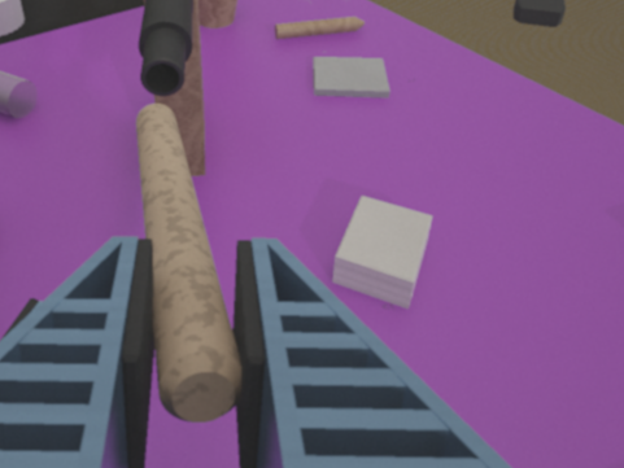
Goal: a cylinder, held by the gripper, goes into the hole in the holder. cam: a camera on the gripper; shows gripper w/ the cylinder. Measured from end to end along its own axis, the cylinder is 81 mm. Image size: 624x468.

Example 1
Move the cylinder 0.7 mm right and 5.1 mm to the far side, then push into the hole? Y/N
No. Tilt the cylinder's rear end 5° left and 16° to the far side, pivoting on its tip. Then make that move, and push it straight in.
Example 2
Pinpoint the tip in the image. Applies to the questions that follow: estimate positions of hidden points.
(155, 120)
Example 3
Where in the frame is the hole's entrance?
(162, 78)
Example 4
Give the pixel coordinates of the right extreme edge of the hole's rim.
(179, 80)
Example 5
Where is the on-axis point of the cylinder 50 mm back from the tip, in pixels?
(175, 236)
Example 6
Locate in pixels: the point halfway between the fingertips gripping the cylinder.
(194, 292)
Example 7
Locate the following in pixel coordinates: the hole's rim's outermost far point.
(161, 92)
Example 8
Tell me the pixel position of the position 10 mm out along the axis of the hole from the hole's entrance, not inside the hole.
(160, 98)
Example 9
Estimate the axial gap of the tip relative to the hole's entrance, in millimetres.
26.9 mm
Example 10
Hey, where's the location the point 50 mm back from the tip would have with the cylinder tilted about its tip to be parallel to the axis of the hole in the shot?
(137, 304)
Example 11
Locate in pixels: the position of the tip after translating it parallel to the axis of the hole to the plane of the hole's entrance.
(161, 61)
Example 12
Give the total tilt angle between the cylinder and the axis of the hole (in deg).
17°
